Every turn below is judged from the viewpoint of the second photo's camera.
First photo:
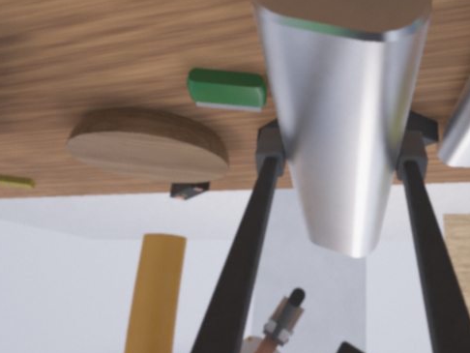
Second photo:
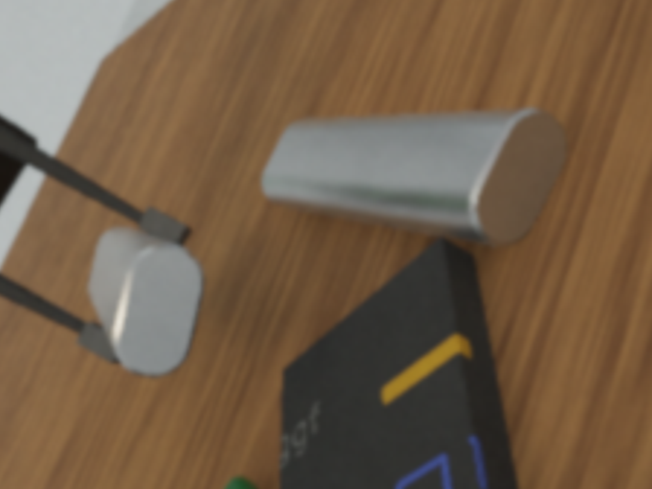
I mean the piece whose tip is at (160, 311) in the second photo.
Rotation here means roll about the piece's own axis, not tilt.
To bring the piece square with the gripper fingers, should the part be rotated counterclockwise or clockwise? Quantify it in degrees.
Clockwise, 15 degrees
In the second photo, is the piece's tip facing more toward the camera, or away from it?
Toward
